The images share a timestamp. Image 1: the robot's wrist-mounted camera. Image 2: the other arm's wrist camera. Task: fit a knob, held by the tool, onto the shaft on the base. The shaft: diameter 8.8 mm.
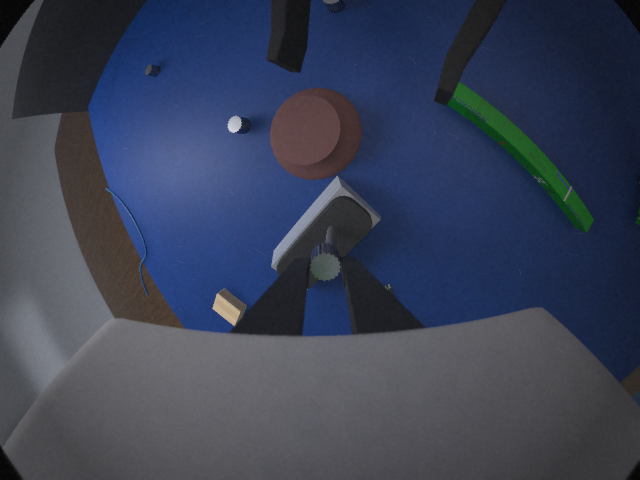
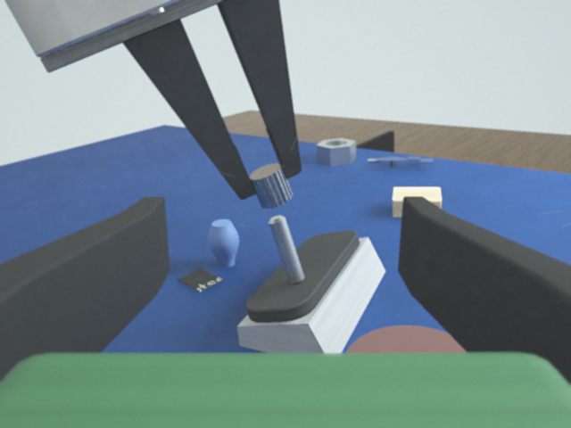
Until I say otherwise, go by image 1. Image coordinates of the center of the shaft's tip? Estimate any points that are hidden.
(330, 254)

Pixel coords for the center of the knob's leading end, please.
(325, 255)

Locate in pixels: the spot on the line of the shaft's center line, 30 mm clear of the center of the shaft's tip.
(327, 283)

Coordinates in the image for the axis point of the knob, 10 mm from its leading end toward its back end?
(325, 262)

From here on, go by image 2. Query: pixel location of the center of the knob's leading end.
(276, 200)

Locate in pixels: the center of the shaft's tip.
(275, 217)

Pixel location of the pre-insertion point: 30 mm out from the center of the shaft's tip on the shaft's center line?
(256, 161)

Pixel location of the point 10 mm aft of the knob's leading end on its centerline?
(269, 182)

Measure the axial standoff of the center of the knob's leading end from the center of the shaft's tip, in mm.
9.3

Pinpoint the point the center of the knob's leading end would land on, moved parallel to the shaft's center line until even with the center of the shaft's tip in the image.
(282, 217)

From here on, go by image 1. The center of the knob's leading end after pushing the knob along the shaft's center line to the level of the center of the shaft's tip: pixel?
(326, 247)

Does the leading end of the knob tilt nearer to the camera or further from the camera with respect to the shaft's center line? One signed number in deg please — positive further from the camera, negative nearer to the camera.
10

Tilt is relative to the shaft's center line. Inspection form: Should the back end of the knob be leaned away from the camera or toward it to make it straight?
The back end should be leaned 10° away from the camera.

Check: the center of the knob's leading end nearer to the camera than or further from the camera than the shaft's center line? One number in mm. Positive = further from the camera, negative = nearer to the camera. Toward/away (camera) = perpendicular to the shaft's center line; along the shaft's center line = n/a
-4.3

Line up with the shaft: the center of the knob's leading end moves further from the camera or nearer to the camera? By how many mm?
4.3 mm further
